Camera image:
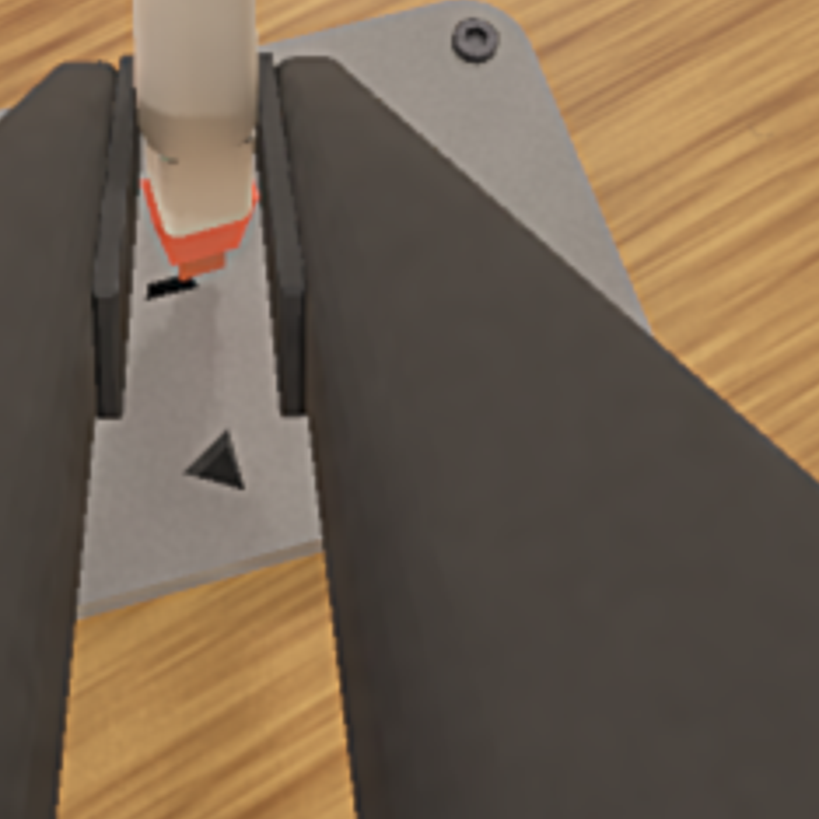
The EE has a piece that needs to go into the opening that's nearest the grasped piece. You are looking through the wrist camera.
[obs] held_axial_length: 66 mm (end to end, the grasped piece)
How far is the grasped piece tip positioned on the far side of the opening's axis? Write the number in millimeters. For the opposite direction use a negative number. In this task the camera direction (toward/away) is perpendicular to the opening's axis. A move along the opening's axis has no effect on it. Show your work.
Lower end at (201, 268), opening at (170, 286)
Gap along the axis ≈ 2.5 mm
Pushed straight in, it lands at (201, 277)
Its miss has a component of 6.9 px to the far side
Scale that way ≈ 10.21 px/mm
Offset = 6.9 / 10.21 = 0.7 mm
=> 0.7
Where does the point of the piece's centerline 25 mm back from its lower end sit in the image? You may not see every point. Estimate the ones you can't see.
(198, 166)
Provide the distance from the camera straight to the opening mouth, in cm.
14.7 cm
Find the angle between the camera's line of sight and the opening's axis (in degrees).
18
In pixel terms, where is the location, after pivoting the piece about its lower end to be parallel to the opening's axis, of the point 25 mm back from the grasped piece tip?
(198, 166)
